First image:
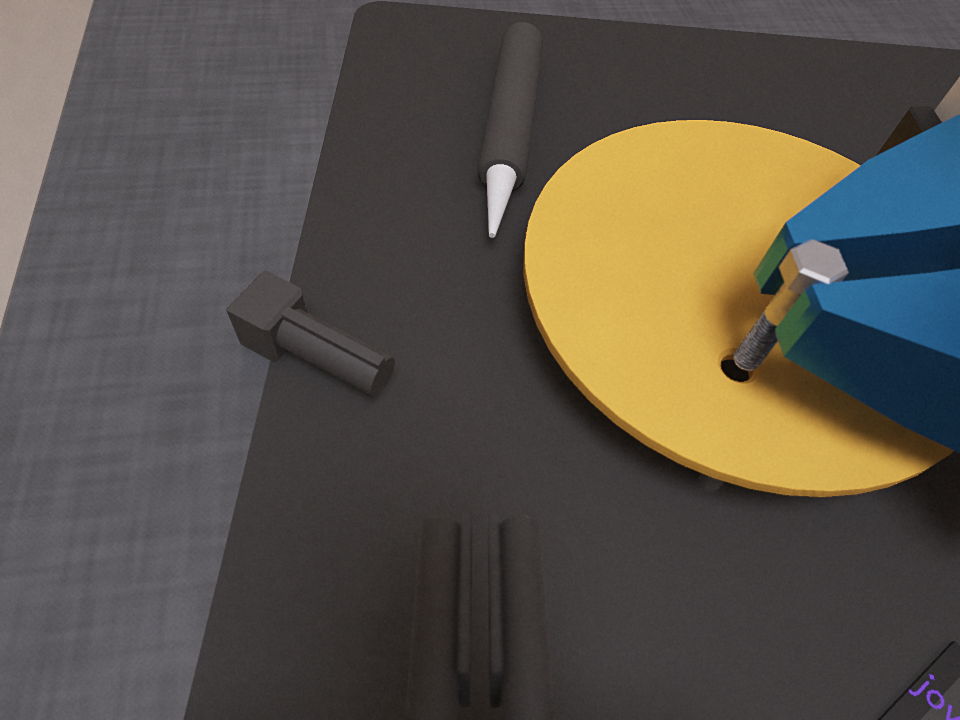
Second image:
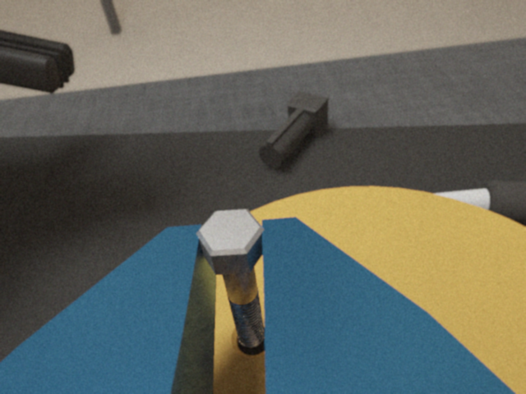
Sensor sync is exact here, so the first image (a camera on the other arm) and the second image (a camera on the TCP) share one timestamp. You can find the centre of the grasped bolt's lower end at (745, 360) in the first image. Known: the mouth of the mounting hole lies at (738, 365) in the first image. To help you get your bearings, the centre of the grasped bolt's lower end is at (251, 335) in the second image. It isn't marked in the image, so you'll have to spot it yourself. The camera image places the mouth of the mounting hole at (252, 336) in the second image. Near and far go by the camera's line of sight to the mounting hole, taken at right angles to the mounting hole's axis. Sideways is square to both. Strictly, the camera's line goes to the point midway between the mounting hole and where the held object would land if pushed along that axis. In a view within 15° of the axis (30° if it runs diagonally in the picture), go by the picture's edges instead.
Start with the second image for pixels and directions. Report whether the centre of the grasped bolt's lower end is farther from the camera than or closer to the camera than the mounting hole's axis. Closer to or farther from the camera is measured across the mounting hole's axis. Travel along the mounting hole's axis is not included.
Closer
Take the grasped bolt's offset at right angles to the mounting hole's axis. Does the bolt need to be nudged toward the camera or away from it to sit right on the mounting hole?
Away from it
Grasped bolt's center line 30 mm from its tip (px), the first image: (809, 274)
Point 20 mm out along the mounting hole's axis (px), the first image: (777, 313)
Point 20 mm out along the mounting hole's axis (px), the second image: (242, 285)
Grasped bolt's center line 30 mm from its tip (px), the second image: (233, 246)
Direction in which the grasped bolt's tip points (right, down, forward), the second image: [0.05, 0.72, 0.69]
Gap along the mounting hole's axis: 2.3 mm
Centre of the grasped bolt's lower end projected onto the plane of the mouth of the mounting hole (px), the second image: (252, 340)
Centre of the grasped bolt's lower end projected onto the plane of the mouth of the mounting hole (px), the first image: (741, 365)
